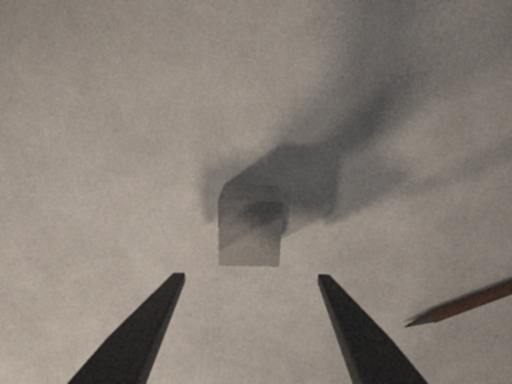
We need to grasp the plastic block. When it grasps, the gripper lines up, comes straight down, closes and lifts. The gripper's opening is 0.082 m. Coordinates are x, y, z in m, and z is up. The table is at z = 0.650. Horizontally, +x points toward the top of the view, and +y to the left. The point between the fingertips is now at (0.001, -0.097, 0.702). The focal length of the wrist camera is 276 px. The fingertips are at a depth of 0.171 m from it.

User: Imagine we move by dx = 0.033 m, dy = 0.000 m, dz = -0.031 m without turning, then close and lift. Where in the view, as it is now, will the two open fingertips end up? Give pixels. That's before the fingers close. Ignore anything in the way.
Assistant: (192, 208) and (311, 210)

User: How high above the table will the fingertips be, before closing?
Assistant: 0.021 m

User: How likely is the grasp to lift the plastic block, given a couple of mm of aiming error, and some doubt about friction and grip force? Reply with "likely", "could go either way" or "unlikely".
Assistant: likely
